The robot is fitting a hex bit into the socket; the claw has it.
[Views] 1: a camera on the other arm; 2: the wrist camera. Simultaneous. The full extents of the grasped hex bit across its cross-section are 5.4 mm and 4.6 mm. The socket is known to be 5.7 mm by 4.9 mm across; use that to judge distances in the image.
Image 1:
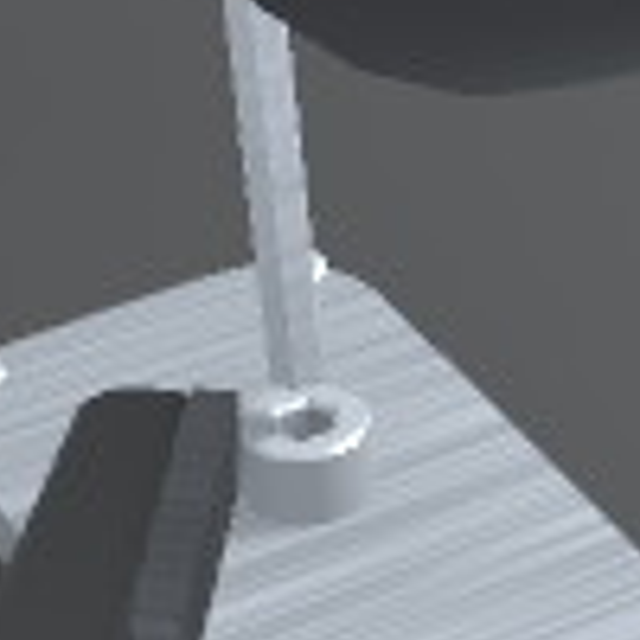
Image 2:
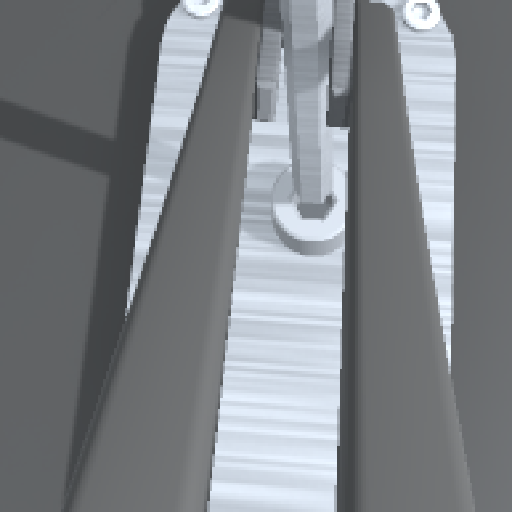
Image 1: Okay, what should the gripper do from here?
It's lined up and straight, so slide it straight in.

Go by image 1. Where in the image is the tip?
(298, 376)

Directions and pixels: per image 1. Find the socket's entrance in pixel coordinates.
(303, 419)

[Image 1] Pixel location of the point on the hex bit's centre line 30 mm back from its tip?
(263, 81)

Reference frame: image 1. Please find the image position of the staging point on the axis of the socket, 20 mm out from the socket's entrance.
(282, 228)

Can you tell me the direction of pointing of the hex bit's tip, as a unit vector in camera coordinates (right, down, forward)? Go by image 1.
[0.07, 0.86, 0.50]

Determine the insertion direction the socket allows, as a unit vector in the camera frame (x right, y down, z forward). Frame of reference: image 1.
[0.06, 0.86, 0.50]

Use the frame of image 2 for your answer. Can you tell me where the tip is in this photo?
(312, 187)

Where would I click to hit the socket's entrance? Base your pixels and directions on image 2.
(312, 198)

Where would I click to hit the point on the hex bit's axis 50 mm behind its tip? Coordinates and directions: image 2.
(307, 33)

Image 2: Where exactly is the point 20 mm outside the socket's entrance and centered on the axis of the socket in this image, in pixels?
(311, 148)

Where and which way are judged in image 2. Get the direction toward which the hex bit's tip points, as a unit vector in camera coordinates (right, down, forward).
[0.05, 0.51, 0.86]

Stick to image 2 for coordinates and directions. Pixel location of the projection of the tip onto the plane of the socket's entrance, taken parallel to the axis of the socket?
(312, 198)

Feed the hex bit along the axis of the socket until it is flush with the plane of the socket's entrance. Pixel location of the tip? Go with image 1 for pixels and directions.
(302, 419)
